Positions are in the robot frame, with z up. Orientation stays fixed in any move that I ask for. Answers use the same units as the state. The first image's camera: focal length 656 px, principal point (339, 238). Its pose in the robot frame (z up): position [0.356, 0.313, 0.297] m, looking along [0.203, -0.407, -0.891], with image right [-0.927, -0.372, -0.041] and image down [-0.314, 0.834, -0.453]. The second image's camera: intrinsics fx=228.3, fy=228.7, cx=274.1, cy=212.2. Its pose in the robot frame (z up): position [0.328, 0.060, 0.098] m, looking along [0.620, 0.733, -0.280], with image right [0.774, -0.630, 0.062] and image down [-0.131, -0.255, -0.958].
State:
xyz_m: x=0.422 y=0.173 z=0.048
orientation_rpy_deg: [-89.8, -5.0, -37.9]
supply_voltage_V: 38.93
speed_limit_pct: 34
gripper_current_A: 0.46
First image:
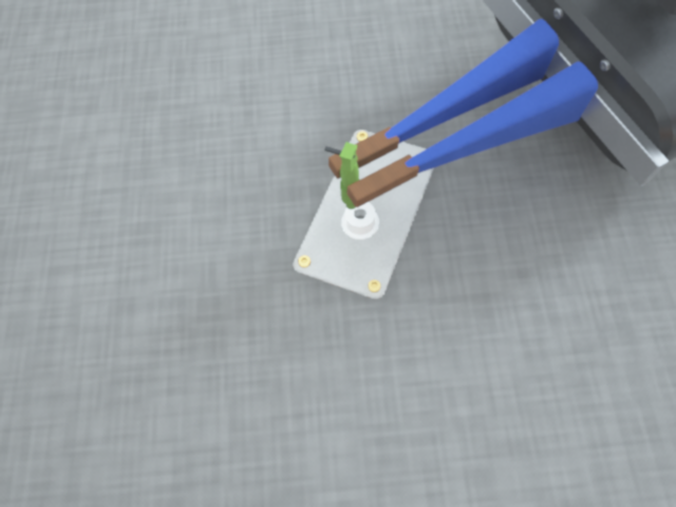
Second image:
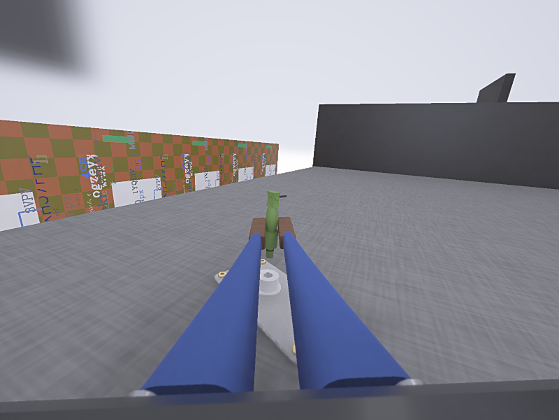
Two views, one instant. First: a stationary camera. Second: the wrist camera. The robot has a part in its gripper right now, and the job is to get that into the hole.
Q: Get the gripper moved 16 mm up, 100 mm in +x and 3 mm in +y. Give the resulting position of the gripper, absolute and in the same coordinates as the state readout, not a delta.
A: x=0.522 y=0.176 z=0.064
